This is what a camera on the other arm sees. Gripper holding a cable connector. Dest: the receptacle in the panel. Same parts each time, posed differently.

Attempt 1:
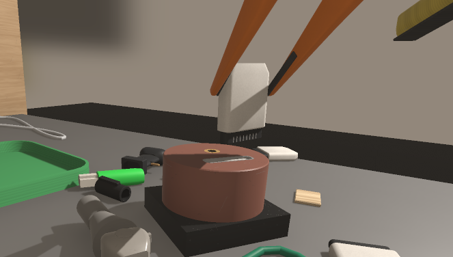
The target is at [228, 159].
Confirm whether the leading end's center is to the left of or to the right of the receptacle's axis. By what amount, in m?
0.006 m right

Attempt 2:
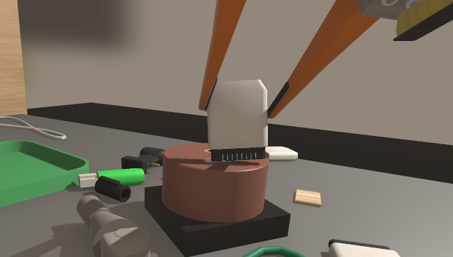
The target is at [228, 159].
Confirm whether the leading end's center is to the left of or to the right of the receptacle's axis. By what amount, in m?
0.006 m right

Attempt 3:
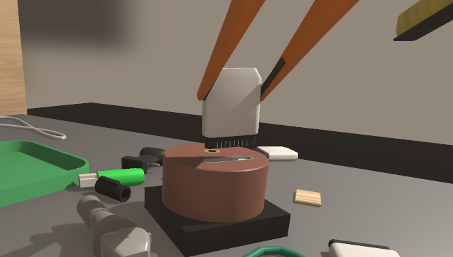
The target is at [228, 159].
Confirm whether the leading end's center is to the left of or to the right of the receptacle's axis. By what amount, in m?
0.000 m

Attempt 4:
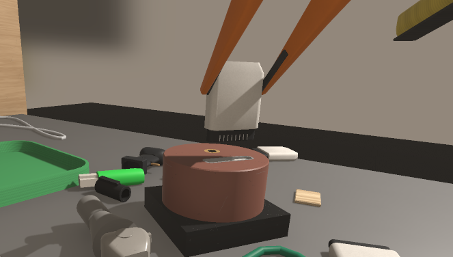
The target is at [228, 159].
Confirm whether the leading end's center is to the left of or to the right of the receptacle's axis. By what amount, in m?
0.000 m

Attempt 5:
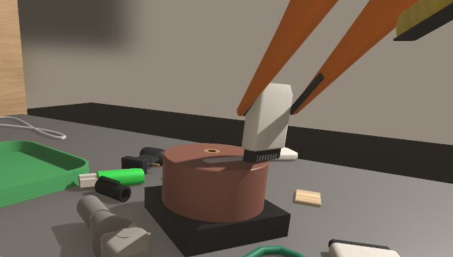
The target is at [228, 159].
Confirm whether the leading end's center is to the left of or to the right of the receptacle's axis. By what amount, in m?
0.020 m right

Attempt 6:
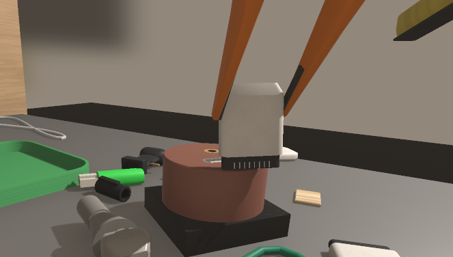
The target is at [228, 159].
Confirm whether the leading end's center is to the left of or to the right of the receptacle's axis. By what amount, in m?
0.013 m right

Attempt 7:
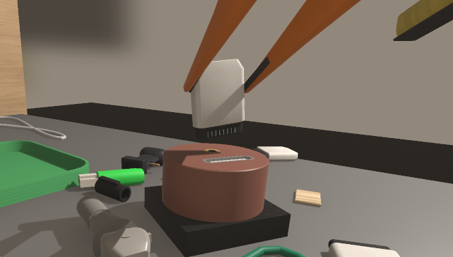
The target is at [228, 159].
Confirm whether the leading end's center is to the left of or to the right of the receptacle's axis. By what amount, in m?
0.007 m left

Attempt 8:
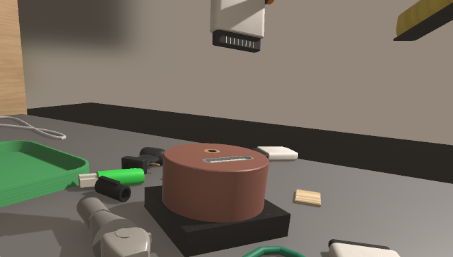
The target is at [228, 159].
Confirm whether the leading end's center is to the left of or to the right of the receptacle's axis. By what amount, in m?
0.001 m left
